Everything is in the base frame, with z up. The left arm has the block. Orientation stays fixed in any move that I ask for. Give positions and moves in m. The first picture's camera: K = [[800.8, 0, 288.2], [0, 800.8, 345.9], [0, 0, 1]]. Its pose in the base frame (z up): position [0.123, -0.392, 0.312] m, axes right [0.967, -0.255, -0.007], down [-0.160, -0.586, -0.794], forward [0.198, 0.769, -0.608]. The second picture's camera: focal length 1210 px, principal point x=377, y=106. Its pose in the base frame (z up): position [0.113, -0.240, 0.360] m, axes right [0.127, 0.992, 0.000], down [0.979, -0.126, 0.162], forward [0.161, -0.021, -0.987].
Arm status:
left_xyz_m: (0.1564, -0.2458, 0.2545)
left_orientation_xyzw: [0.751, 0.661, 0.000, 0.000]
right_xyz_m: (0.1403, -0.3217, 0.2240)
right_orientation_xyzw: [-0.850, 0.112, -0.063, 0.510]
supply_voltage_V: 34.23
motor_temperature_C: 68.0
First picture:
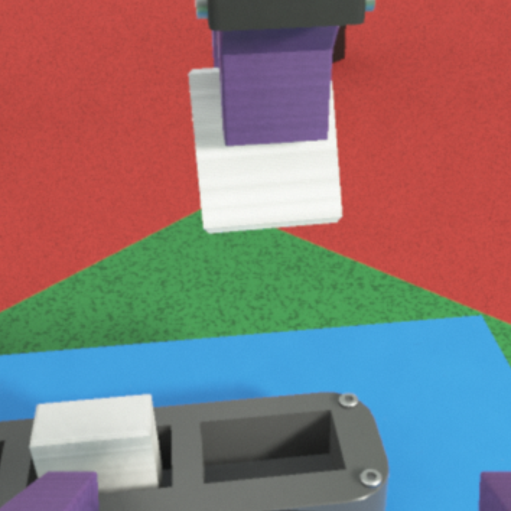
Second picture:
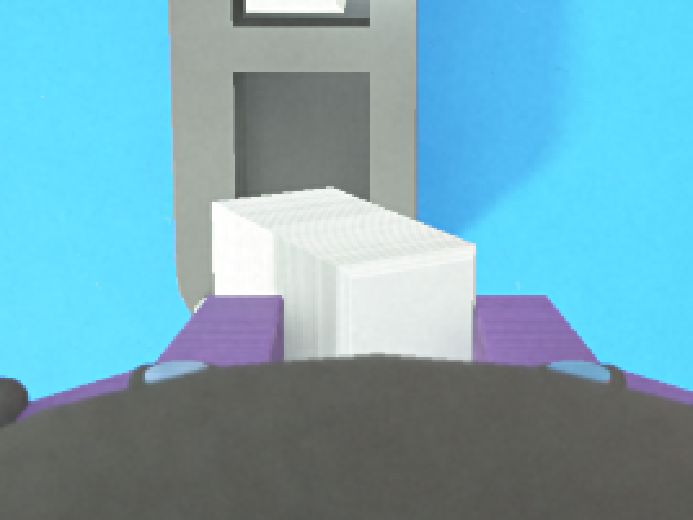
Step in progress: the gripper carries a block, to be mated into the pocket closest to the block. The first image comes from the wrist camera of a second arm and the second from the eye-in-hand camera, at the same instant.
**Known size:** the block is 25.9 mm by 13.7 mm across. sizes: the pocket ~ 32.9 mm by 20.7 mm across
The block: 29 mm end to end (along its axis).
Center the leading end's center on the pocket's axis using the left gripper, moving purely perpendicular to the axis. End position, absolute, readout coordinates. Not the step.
(0.1550, -0.2460, 0.2545)
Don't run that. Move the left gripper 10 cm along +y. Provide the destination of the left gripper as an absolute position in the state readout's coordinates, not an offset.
(0.1564, -0.1458, 0.2545)
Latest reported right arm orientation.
[-0.850, 0.112, -0.063, 0.510]
